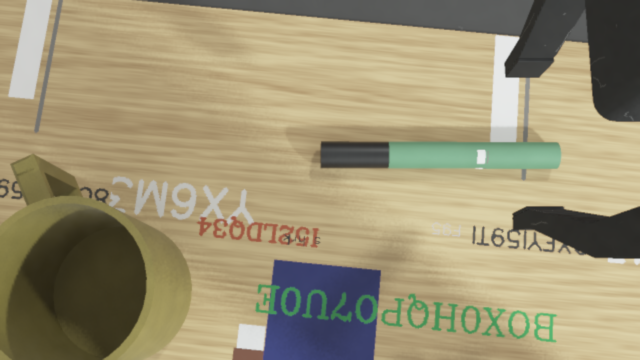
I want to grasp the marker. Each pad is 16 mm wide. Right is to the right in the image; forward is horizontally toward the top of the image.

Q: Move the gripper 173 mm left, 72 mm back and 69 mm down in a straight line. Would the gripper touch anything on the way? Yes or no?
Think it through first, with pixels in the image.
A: Path of the gripper's tip: (525, 144) to (165, 308)
Height above the table: 105 mm to 35 mm
After 192 mm, a finger hits the mug at (156, 240).
Answer: Yes
